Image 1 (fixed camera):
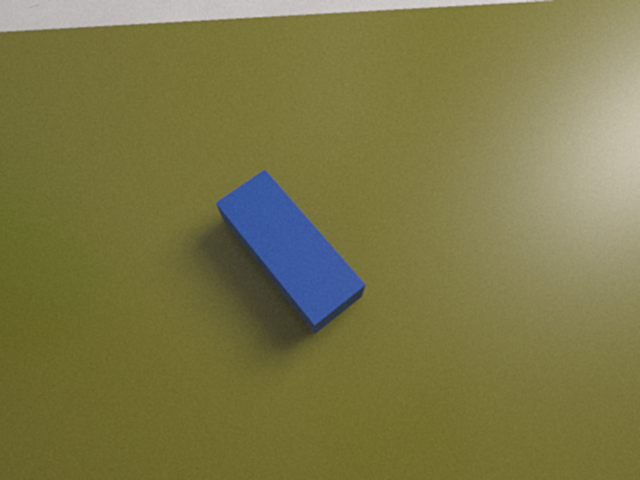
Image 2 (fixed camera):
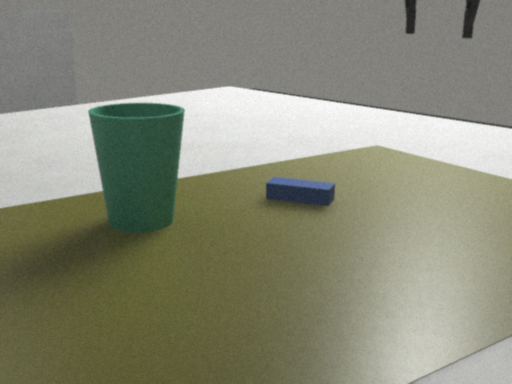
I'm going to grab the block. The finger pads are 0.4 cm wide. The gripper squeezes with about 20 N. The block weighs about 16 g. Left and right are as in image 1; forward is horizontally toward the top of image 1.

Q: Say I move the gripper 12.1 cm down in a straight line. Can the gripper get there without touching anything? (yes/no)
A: yes
